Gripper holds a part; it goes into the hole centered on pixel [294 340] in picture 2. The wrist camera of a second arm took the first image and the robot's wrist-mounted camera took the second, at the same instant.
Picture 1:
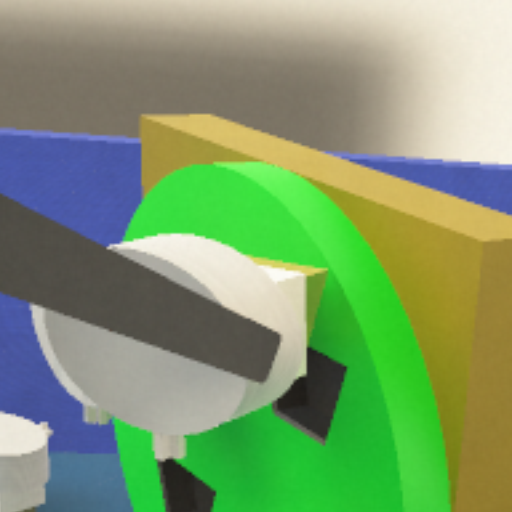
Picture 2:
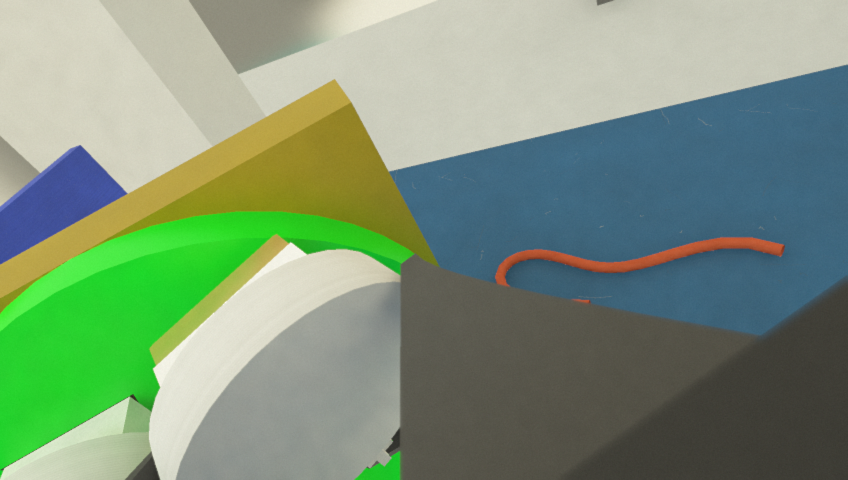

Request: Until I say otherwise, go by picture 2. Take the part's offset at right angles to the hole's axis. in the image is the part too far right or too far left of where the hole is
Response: too far left
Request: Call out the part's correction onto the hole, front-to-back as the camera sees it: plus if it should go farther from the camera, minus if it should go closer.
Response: +19.4 mm
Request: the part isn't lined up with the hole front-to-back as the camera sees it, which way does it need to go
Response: back, away from the camera
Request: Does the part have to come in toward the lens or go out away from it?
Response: out
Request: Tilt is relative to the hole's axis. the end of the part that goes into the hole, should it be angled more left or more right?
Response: right
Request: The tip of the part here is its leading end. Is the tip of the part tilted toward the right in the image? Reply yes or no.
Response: no
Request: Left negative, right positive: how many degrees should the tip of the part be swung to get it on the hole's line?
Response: 18°
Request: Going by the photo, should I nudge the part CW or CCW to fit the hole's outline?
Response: Nudge it 4° CW.
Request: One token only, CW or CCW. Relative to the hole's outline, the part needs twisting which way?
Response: CW
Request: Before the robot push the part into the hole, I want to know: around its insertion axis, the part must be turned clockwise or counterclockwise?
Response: Clockwise
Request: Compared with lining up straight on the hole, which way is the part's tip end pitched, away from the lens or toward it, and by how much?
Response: Away from the lens, 10°
